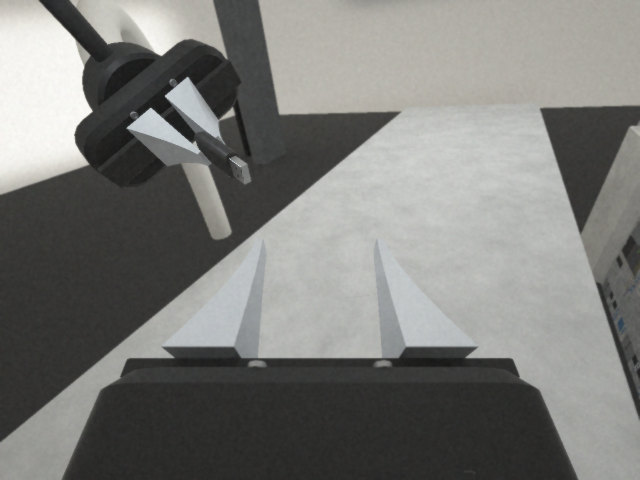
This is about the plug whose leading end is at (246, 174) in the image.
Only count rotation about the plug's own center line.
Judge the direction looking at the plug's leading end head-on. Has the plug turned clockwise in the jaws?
Yes
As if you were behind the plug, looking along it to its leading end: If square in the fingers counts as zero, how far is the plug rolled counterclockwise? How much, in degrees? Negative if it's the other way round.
20
